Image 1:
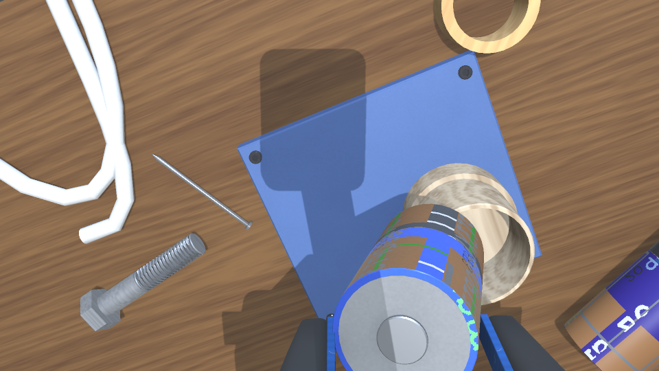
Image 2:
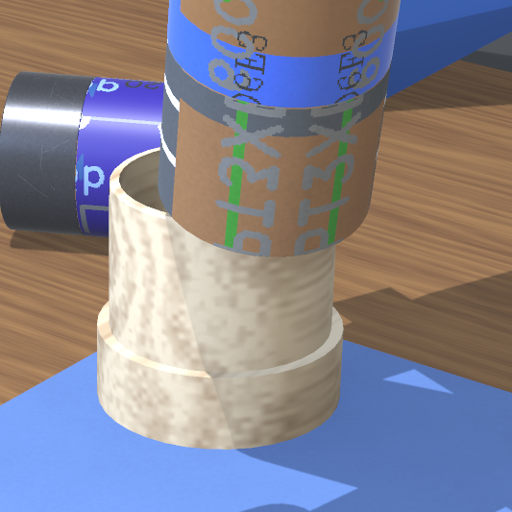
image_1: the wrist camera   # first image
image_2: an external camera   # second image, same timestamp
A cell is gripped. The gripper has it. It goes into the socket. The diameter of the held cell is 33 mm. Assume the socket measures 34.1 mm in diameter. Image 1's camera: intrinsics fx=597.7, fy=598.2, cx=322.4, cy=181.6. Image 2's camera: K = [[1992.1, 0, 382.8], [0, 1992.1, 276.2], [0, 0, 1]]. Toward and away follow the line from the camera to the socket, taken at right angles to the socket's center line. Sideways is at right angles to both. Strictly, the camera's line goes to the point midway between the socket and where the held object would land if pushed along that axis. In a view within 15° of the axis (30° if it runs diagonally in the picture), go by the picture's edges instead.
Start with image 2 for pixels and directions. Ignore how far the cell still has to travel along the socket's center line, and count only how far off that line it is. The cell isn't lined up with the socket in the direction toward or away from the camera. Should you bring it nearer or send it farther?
Farther

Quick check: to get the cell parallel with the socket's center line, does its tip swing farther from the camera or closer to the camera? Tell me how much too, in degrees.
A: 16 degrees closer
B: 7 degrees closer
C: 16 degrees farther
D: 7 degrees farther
A

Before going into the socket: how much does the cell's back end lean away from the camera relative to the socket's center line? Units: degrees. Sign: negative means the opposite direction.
-16

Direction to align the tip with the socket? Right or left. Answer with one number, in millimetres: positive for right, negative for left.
-6.4

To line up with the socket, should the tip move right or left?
Left
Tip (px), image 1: (430, 253)
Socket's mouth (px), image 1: (478, 256)
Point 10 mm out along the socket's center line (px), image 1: (485, 270)
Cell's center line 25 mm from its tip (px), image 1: (421, 281)
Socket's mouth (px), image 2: (224, 180)
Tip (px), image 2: (264, 190)
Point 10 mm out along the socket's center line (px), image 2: (226, 122)
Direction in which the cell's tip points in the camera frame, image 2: [-0.12, 0.76, 0.64]
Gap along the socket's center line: 4.5 mm
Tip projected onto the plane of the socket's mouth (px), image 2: (263, 217)
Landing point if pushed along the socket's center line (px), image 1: (428, 247)

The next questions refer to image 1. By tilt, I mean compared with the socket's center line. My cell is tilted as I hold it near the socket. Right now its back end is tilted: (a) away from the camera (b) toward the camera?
b

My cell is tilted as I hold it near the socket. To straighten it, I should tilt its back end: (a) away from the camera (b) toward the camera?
a
